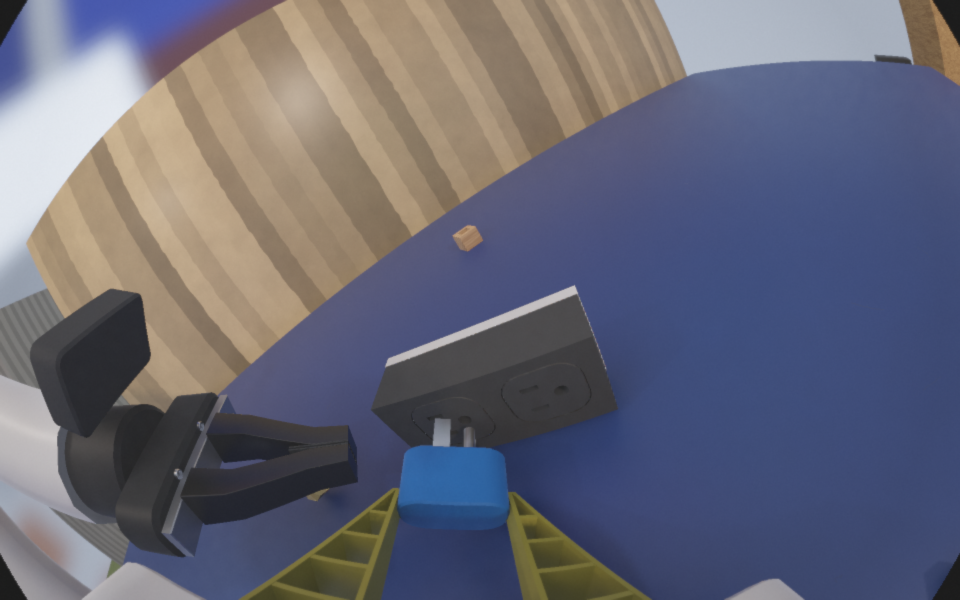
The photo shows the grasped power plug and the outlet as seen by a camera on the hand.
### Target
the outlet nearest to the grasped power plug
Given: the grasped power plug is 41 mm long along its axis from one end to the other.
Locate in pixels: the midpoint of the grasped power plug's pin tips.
(455, 429)

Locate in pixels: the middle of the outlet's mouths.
(453, 423)

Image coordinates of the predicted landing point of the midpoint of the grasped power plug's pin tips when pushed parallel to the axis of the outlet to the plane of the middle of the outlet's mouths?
(456, 422)

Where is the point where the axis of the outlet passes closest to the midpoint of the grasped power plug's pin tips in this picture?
(452, 430)

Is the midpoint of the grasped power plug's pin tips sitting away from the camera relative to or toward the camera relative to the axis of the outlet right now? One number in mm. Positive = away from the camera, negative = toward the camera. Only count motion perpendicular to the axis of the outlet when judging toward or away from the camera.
-1.0

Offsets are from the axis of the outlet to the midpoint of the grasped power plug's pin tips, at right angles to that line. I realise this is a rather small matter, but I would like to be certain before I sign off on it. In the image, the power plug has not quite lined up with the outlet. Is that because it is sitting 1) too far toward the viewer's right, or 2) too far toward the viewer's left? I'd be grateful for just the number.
1

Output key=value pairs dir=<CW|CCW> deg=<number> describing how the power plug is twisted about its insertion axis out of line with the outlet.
dir=CW deg=31.4

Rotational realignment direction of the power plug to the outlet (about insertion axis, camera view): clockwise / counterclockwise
counterclockwise

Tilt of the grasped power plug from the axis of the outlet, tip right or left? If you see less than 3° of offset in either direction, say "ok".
left

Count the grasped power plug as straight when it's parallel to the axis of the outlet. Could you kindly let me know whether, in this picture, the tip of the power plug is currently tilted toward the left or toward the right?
The tip is tilted toward the left.

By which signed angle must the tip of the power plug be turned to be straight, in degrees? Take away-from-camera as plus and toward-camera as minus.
-2.8°

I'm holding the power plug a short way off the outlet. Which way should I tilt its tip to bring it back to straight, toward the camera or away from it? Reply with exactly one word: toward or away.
toward

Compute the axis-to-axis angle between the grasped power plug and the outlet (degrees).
5.0°
